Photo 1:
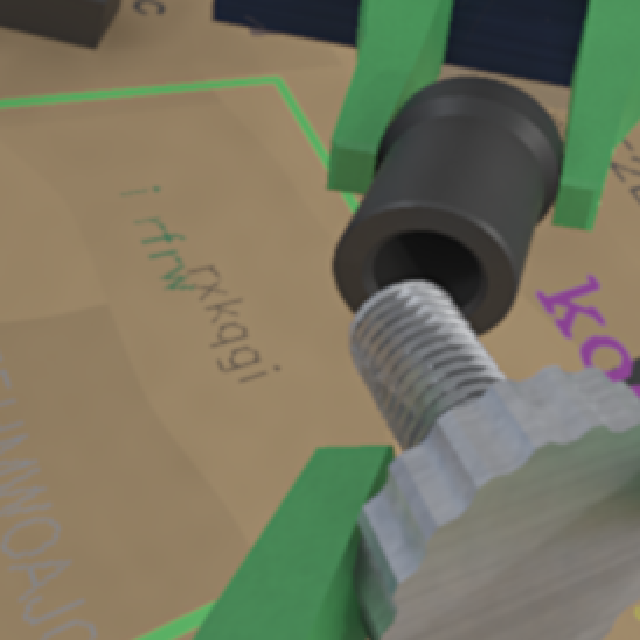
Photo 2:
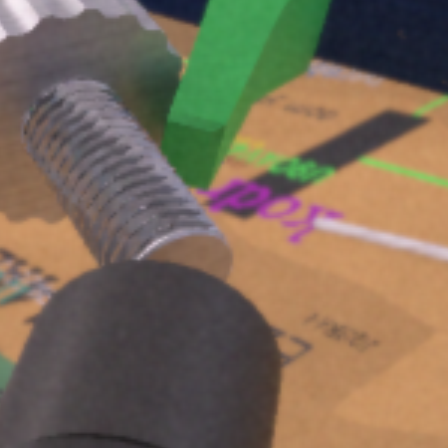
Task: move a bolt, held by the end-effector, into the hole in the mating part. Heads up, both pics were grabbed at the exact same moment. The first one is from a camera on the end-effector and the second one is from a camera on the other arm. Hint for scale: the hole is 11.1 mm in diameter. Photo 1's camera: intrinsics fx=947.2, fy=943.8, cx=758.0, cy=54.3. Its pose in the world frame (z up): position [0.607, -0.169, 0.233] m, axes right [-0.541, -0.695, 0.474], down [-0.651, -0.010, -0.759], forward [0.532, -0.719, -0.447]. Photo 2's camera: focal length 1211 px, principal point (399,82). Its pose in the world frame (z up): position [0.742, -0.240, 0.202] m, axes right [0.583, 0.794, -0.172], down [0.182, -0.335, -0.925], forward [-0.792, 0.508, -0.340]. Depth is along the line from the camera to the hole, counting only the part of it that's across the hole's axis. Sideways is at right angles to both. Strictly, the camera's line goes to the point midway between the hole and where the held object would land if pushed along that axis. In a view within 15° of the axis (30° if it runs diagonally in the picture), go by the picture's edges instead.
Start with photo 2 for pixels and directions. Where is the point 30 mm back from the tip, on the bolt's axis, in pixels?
(50,90)
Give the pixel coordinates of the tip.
(180,279)
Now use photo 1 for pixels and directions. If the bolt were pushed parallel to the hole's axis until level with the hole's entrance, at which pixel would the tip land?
(423,267)
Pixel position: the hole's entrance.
(425,279)
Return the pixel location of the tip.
(399,324)
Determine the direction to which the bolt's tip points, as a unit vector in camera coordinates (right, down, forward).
[-0.61, -0.36, 0.70]
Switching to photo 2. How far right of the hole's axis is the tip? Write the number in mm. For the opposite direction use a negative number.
0.0
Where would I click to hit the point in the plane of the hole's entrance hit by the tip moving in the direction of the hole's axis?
(161,346)
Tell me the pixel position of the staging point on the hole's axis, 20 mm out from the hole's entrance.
(198,217)
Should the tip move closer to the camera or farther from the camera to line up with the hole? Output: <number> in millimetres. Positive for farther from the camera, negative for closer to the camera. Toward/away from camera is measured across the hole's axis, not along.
+1.5
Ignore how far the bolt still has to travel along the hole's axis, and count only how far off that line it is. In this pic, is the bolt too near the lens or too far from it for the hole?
Too near
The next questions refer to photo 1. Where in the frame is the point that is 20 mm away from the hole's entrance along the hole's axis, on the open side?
(363,430)
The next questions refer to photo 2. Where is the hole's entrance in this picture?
(157,361)
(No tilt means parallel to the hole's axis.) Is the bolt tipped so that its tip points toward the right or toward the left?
Its tip points toward the right.
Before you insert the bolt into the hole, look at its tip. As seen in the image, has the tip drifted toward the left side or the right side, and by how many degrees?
The right side, 35 degrees
